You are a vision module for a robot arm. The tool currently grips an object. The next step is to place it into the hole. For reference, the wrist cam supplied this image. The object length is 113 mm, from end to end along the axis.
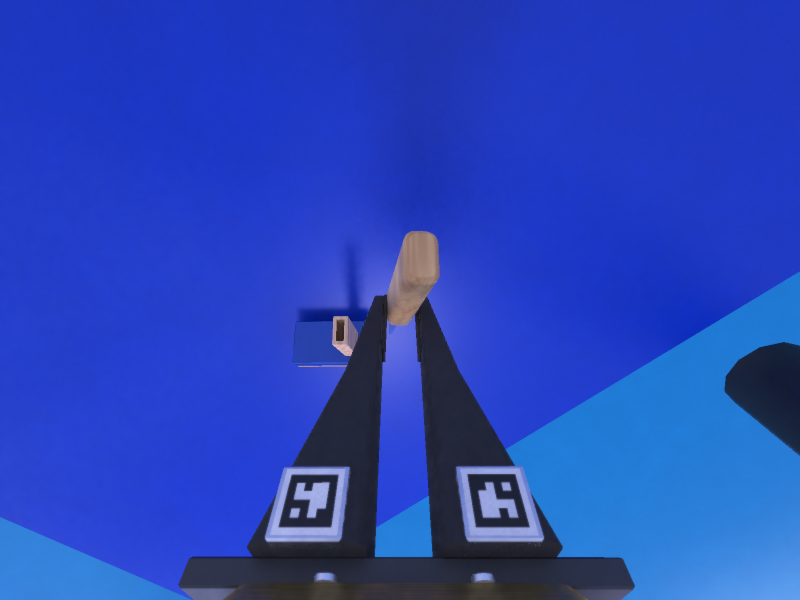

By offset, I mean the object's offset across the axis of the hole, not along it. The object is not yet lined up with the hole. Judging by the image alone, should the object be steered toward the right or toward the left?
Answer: Toward the left

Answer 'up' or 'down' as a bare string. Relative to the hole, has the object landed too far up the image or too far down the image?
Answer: up

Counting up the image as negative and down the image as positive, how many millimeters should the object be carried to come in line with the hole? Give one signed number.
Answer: +1.4 mm

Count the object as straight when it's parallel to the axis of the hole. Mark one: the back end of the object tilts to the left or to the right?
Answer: right
